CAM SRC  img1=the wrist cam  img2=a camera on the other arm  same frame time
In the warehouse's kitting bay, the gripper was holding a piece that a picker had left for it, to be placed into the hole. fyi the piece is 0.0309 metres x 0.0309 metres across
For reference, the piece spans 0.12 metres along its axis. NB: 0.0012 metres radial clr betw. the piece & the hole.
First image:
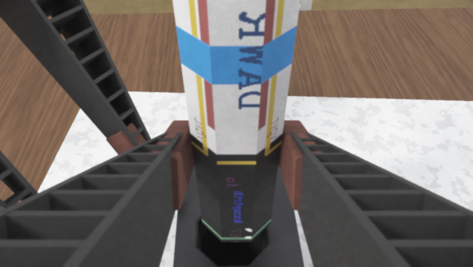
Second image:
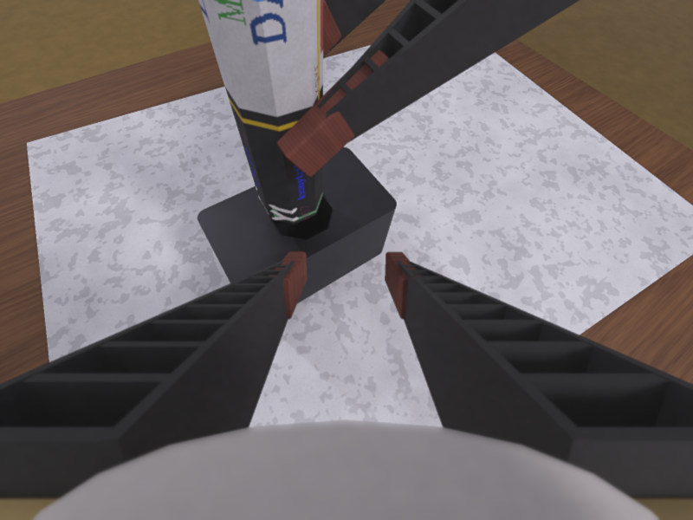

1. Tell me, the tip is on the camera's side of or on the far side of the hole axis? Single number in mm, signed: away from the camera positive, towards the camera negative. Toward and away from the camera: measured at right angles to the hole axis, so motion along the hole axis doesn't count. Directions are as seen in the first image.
4

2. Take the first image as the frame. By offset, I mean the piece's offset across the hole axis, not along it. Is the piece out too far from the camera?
Yes
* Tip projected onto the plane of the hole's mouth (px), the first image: [236, 225]
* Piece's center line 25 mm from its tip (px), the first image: [236, 179]
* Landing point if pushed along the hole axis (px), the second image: [294, 212]
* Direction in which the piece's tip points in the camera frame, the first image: [0.00, 0.68, 0.74]
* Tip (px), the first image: [236, 210]

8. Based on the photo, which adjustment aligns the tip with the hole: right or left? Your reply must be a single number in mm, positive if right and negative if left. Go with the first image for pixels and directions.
-2
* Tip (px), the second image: [291, 198]

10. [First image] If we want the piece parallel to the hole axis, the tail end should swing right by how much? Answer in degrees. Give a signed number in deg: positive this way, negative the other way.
0
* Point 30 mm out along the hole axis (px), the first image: [232, 194]
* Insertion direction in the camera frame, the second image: [-0.03, 0.43, 0.90]
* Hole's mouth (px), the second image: [301, 212]
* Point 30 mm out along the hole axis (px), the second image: [295, 175]
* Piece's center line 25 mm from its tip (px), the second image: [286, 163]

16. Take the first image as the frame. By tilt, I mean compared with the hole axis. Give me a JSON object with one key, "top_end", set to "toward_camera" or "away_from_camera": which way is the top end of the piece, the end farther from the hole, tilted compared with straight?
{"top_end": "toward_camera"}

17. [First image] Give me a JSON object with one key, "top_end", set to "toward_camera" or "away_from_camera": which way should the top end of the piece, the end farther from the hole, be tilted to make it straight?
{"top_end": "away_from_camera"}
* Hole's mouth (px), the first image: [232, 231]

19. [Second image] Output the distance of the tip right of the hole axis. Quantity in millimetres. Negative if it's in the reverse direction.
-4
